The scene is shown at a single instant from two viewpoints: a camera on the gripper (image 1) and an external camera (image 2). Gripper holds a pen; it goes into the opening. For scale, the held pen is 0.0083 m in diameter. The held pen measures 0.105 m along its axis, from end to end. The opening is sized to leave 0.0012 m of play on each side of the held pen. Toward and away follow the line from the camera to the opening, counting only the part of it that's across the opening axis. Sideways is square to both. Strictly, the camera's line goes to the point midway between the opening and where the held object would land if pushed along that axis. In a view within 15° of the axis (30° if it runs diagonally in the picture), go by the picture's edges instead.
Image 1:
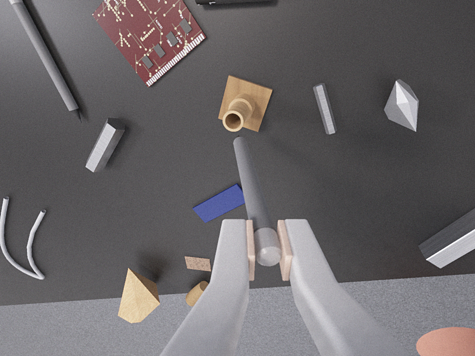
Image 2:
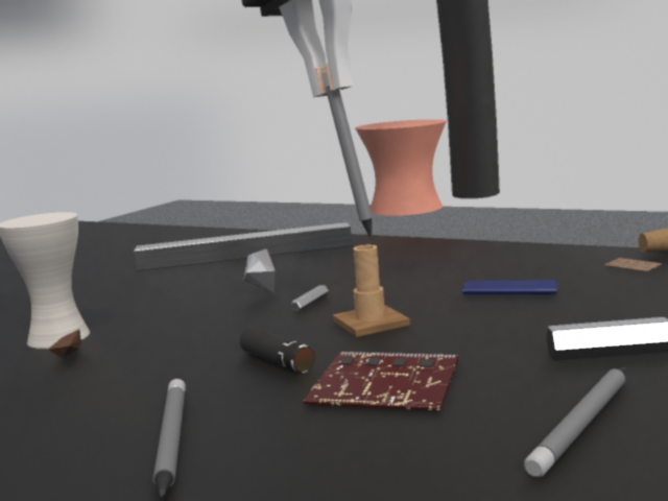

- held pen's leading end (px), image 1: [238, 135]
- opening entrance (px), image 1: [232, 121]
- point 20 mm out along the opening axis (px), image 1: [226, 131]
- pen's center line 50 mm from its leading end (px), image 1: [247, 171]
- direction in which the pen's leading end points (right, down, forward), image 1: [-0.09, -0.50, 0.86]
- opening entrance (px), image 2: [365, 247]
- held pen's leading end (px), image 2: [371, 239]
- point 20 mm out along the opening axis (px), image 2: [362, 214]
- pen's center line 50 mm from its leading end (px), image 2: [350, 159]
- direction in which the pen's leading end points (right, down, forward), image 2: [0.25, 0.97, 0.01]
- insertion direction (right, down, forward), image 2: [0.08, 0.97, 0.23]
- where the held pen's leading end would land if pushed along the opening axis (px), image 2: [371, 243]
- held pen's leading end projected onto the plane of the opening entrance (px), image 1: [238, 134]
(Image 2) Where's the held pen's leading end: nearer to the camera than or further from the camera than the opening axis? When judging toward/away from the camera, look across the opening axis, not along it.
further
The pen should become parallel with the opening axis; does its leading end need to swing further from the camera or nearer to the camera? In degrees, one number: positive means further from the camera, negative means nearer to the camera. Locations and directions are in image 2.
12.4
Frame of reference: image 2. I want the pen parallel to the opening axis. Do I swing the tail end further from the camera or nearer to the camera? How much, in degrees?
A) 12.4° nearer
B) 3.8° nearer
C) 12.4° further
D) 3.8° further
A
